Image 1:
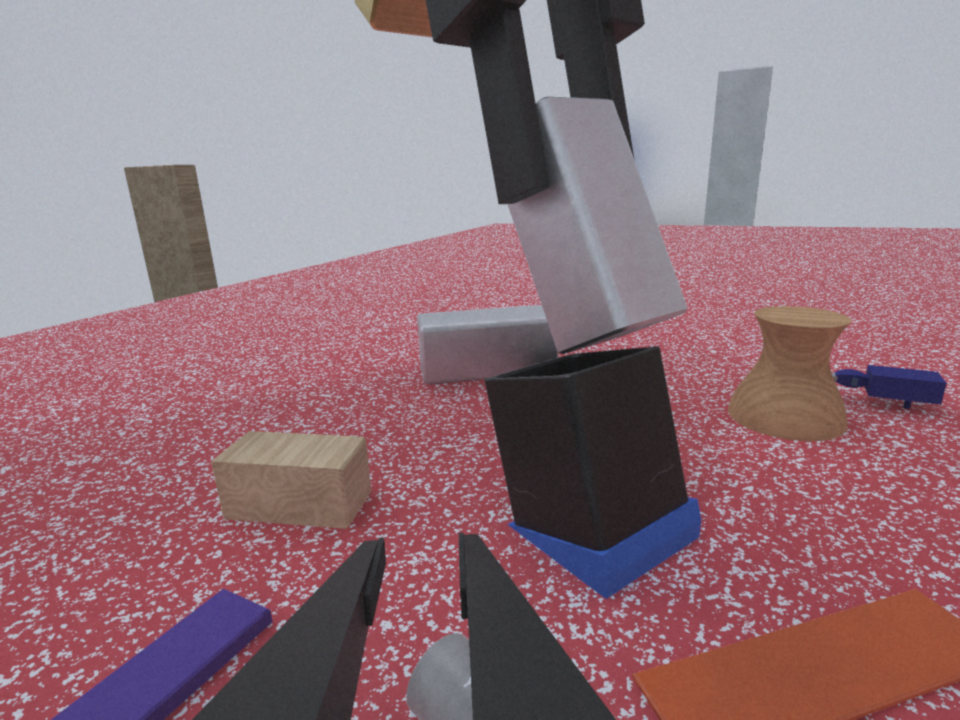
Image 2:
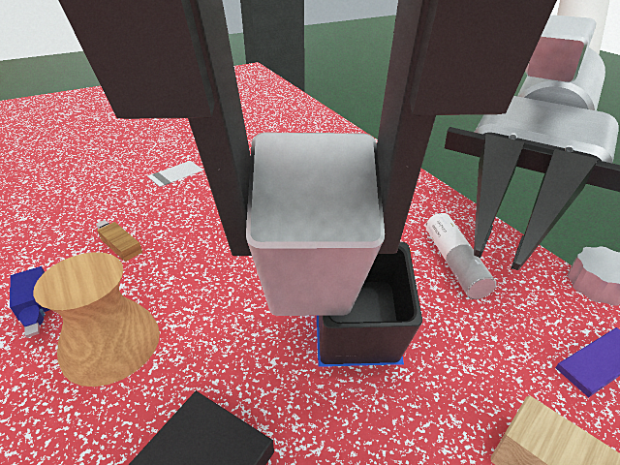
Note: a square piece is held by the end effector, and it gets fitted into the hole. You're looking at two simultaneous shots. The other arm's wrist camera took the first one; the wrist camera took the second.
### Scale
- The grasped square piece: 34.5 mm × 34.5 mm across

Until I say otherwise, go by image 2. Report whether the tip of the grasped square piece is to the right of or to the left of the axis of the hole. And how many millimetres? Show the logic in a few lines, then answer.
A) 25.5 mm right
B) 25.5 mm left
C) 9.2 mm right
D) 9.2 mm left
Tip at (310, 276), hole at (368, 281)
Gap along the axis ≈ 4.3 mm
Pushed straight in, it lands at (310, 280)
Its miss has a component of 58.1 px to the left
Scale that way ≈ 2.28 px/mm
Offset = 58.1 / 2.28 = 25.5 mm
Final answer: B

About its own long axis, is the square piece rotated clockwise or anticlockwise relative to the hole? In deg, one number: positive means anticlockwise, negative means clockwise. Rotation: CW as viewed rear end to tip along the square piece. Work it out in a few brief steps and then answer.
Across its tip, its midline runs from (273, 276) to (347, 276)
Matched to the hole, that would run from (273, 276) to (347, 275)
So it's rolled about 1° clockwise
Final answer: -1

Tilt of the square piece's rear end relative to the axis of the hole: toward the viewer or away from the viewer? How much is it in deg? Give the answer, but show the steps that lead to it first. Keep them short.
Tip at (310, 276)
50 mm back along its center line: (312, 228)
If it were straight, that would be at (311, 204)
The difference has a component of 22.2 px toward the viewer
At about 2.48 px/mm, that's 22.2 / 2.48 = 9.0 mm
Its rear end leans asin(9.0 / 50) = 10° that way, so its tip points away from the viewer
Final answer: toward, 10°

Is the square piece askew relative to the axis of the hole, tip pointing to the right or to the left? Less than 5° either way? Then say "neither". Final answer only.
neither
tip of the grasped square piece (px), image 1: (622, 334)
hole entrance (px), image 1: (569, 363)
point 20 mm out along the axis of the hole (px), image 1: (556, 301)
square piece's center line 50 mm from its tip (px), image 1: (575, 199)
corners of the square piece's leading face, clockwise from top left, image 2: (274, 241), (345, 241), (349, 312), (271, 313)
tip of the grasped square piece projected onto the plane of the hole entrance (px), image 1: (624, 346)
